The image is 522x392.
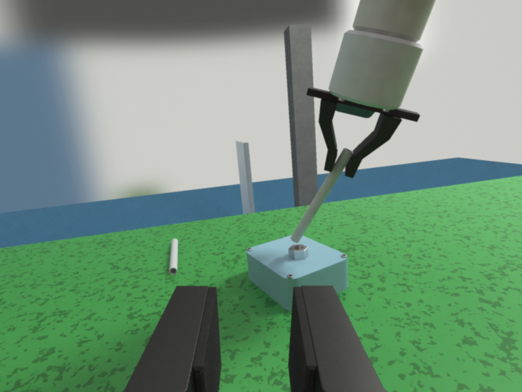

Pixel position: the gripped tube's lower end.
(294, 239)
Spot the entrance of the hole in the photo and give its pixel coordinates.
(298, 247)
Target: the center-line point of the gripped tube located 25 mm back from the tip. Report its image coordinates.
(305, 221)
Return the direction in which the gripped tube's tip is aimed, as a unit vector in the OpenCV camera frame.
[-0.40, 0.80, 0.44]
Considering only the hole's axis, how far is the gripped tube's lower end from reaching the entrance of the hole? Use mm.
9.1 mm
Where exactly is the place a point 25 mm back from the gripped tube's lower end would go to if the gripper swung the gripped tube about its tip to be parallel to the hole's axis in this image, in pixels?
(293, 216)
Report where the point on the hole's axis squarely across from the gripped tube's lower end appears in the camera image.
(297, 239)
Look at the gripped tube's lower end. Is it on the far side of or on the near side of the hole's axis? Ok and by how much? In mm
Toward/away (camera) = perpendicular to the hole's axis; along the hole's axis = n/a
Hard to tell from this view: probably between 3.0 mm to the near side and 9.0 mm to the far side. A closer look or another angle would help.
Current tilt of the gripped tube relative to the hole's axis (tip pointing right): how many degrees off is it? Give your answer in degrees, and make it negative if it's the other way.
-30
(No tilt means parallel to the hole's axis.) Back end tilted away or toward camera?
toward
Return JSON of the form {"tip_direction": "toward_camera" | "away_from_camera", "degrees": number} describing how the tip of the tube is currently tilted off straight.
{"tip_direction": "away_from_camera", "degrees": 13}
